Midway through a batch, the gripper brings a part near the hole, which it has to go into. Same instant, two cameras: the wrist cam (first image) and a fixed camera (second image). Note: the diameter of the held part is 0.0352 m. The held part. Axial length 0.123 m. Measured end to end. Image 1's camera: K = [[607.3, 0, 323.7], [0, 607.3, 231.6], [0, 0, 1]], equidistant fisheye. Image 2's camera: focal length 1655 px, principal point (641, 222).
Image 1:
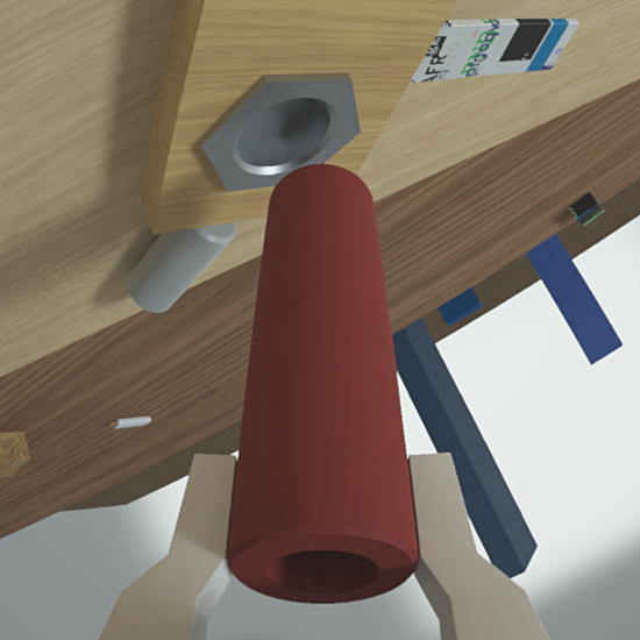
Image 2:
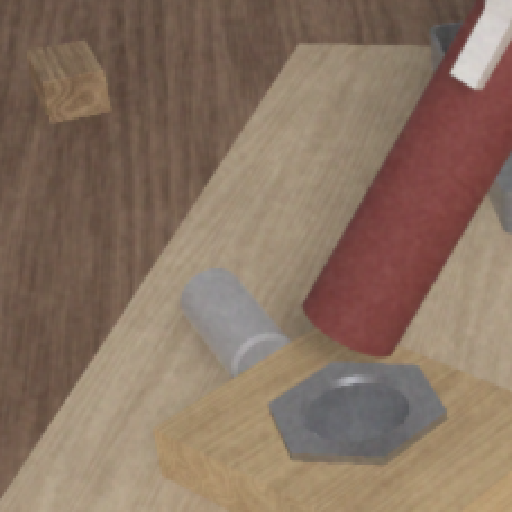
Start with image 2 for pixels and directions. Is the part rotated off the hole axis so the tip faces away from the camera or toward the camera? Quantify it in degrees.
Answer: Toward, 7 degrees
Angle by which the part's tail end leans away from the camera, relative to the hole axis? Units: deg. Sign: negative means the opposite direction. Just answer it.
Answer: 7
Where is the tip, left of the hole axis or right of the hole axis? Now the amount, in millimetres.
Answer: Right, 0.2 mm
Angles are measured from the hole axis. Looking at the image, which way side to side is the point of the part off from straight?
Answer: Left
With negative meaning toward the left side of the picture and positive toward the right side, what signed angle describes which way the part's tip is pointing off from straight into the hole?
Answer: -34°
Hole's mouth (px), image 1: (286, 138)
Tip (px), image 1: (321, 210)
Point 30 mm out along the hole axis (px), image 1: (319, 203)
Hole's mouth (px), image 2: (357, 407)
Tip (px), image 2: (348, 327)
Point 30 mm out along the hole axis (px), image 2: (348, 335)
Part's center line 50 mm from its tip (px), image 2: (419, 205)
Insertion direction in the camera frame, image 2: [0.01, 0.88, 0.48]
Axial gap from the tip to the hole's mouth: 32.8 mm
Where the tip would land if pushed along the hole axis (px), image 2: (357, 406)
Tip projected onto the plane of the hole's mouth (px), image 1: (285, 138)
